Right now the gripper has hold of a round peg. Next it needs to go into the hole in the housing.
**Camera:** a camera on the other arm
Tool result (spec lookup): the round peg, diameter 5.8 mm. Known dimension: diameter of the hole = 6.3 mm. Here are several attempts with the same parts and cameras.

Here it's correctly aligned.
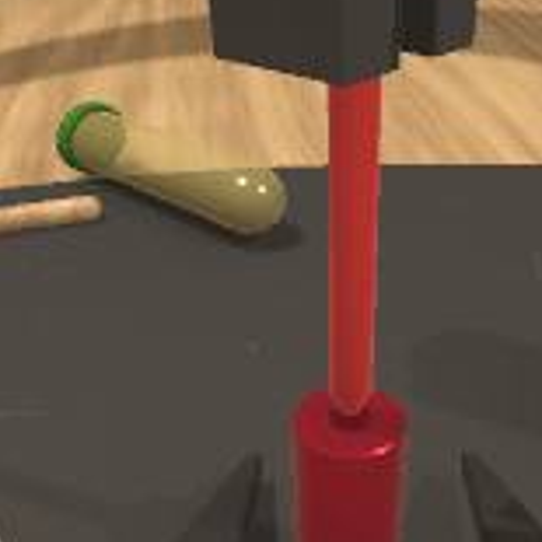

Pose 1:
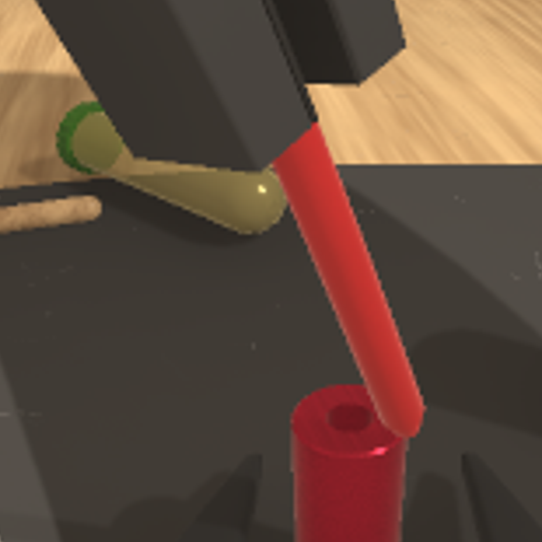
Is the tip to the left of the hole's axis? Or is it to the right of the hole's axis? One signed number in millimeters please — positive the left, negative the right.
-7.9
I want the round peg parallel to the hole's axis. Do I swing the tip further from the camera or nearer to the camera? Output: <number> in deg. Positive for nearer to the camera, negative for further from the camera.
9
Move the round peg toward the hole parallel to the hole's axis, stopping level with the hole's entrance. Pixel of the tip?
[407, 446]

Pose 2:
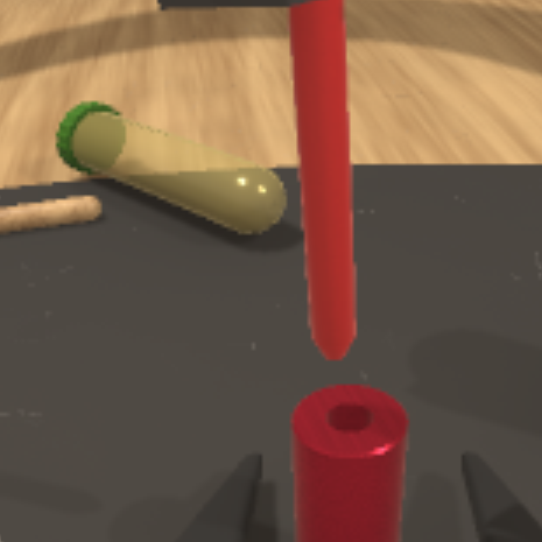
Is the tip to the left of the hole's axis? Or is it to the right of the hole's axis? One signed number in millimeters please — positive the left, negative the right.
2.1
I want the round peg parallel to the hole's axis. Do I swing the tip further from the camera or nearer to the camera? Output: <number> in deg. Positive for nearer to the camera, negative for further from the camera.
5
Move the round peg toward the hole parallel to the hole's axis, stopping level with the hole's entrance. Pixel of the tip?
[334, 409]

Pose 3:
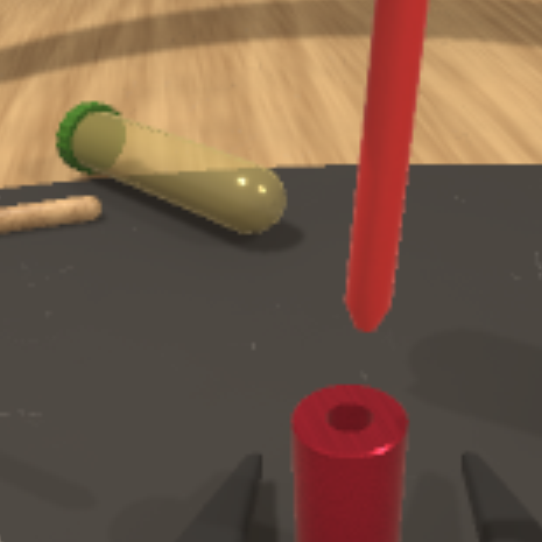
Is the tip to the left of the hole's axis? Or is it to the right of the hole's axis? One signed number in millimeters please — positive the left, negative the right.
-1.8
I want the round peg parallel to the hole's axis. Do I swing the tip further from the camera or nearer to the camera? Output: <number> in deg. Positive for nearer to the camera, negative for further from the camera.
-5
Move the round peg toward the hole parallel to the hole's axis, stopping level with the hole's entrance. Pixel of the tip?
[362, 416]

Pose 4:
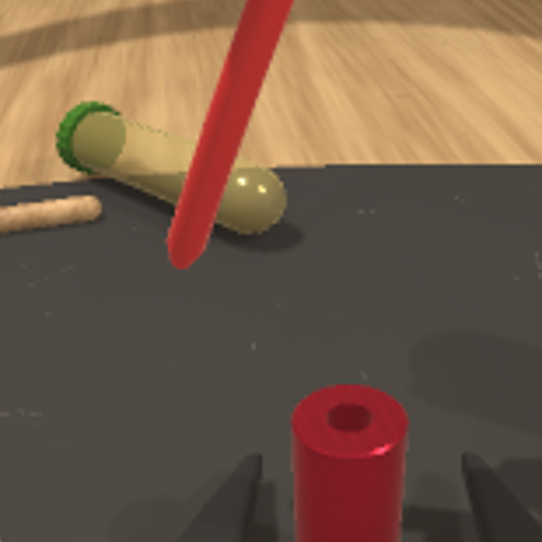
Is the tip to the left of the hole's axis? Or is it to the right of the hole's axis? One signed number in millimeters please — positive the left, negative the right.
22.9
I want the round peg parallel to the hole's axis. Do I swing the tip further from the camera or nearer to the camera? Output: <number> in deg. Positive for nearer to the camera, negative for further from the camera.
5
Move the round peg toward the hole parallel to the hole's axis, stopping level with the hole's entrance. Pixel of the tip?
[186, 328]
